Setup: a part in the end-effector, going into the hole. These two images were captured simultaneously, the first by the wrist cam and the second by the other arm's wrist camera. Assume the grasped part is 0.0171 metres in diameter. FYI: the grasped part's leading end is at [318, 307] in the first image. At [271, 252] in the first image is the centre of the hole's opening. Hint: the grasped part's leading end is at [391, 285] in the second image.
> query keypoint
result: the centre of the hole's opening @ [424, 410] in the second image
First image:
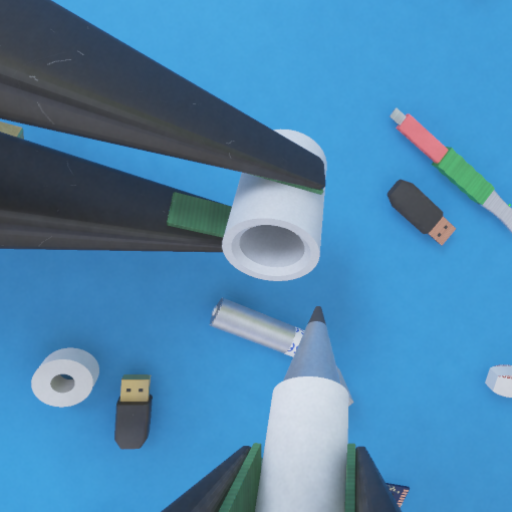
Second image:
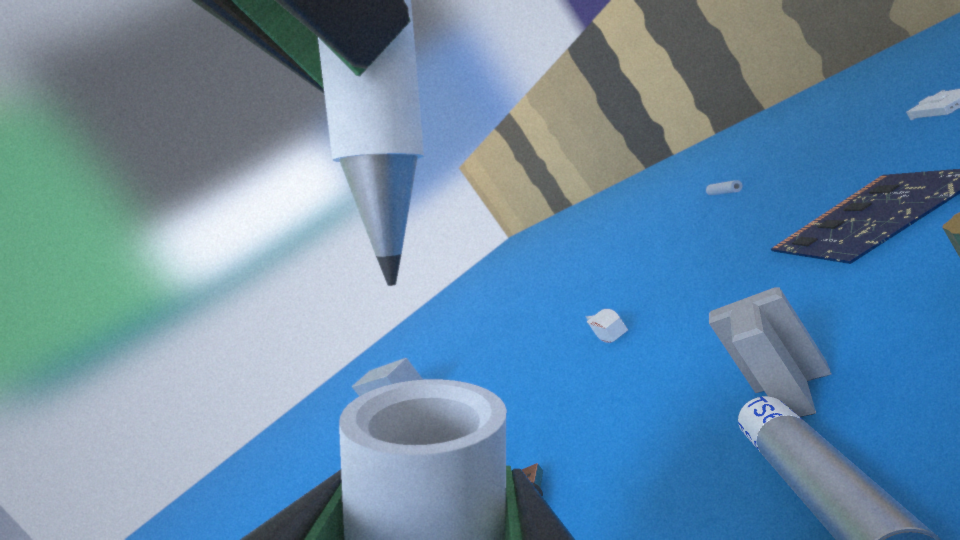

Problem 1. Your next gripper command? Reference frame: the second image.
Swing the part's back end 4.0° right, pivoting on its leading end. Move the part 5.6 mm right and 14.3 mm closer to the camera. Then slide it straight in.
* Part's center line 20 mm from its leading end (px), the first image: [312, 376]
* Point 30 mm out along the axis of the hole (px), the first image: [255, 342]
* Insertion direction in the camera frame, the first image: [0.00, -0.74, 0.67]
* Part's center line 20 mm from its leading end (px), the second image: [381, 183]
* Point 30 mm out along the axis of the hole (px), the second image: [421, 239]
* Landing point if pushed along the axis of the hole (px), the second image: [394, 381]
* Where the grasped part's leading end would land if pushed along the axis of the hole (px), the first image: [322, 250]

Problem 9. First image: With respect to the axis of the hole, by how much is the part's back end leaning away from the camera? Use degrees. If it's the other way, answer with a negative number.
-4.2

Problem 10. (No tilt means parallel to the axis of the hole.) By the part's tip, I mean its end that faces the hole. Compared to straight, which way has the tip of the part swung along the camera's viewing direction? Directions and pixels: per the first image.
Away from the camera
